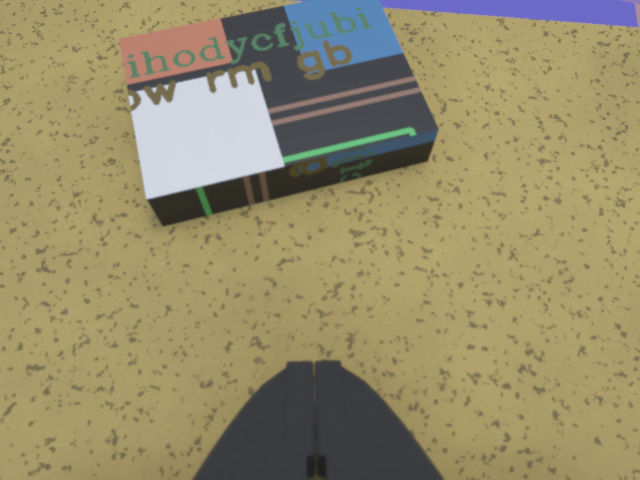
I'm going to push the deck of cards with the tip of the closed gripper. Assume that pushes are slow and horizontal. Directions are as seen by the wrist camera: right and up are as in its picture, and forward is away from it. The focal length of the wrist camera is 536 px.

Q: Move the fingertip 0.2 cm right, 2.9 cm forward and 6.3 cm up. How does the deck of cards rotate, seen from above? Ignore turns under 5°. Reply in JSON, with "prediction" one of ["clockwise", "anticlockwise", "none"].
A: {"prediction": "anticlockwise"}

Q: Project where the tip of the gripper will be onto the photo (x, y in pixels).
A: [322, 136]

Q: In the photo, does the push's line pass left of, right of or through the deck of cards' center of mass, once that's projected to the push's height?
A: Right of it

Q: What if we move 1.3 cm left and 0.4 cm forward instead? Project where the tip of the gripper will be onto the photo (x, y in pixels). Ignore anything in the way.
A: [264, 367]

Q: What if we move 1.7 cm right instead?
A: [384, 371]

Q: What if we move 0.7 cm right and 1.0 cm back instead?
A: [346, 382]

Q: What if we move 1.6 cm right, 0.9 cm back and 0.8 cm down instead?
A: [384, 415]
